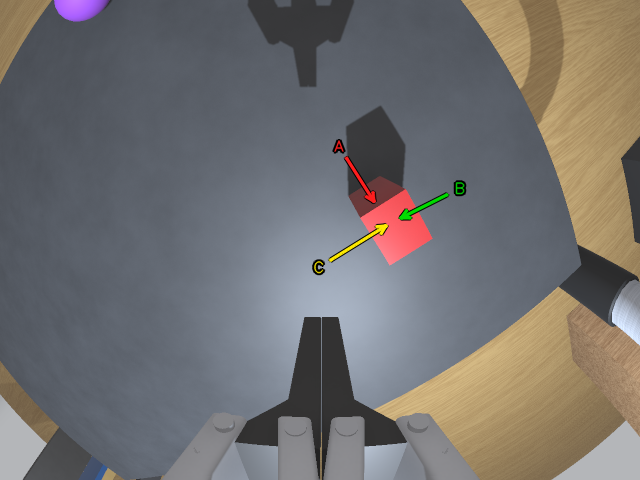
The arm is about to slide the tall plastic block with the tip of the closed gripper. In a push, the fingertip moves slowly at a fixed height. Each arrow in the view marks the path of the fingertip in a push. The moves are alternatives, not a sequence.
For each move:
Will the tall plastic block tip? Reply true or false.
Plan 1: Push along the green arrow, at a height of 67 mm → true
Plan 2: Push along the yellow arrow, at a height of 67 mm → true
